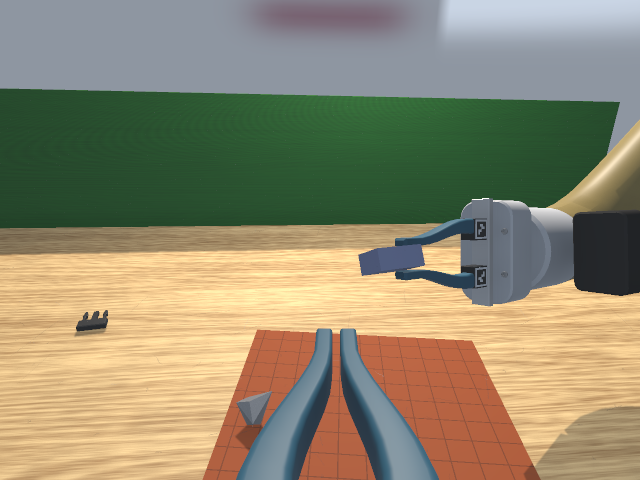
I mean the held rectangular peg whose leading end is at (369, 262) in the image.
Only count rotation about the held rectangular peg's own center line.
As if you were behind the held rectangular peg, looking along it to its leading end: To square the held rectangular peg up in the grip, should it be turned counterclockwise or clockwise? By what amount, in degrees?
13.3° counterclockwise
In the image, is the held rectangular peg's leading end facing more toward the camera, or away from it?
toward
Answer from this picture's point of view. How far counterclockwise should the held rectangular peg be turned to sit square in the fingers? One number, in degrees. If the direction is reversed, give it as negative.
-13.3
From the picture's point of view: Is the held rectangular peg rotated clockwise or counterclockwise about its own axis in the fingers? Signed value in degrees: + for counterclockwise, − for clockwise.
13.3
